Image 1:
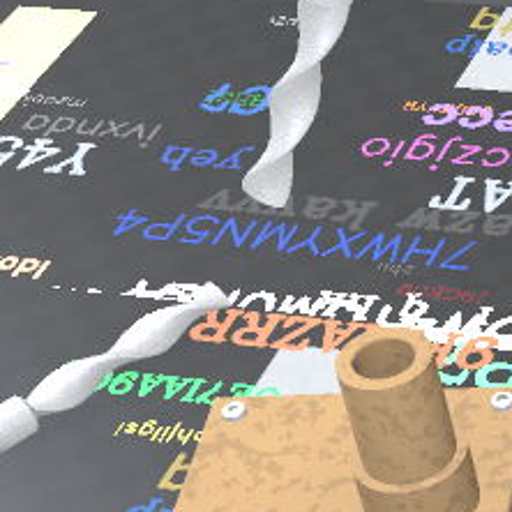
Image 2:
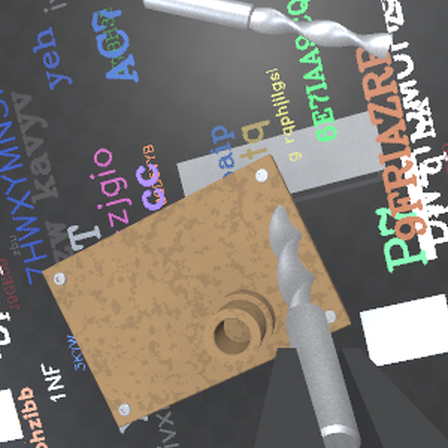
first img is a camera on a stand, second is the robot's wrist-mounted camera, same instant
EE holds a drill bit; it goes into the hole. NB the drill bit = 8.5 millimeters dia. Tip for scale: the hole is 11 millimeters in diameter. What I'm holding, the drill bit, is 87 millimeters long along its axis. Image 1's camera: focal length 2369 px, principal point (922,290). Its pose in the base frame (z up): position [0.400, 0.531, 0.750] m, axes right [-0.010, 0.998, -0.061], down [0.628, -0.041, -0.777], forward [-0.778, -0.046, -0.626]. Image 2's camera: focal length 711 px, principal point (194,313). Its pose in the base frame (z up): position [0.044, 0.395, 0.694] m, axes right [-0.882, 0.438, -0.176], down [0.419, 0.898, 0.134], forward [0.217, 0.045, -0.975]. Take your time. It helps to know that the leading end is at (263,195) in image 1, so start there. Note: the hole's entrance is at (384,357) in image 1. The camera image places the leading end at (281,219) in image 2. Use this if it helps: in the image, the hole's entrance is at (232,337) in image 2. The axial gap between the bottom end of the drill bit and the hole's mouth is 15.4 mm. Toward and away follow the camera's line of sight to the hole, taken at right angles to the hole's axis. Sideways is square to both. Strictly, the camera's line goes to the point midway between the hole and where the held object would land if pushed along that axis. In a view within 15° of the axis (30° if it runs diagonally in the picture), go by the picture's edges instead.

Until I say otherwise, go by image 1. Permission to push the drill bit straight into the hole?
Not yet. Tilt the drill bit's back end 24° left and 13° away from the camera, pivoting on its leading end. Shift the drill bit 12.6 mm right and 36.0 mm toward the camera. Then guide it straight in.
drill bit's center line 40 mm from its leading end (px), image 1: (315,31)
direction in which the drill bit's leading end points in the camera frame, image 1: [-0.40, 0.68, 0.62]
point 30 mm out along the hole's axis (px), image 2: (217,356)
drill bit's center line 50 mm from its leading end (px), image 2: (306,323)
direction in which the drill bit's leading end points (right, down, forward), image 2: [0.00, -0.55, 0.84]
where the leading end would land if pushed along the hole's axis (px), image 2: (284,219)
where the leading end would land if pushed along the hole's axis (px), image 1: (282,261)
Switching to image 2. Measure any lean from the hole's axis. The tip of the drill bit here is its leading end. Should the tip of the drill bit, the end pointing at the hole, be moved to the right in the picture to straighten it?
Yes
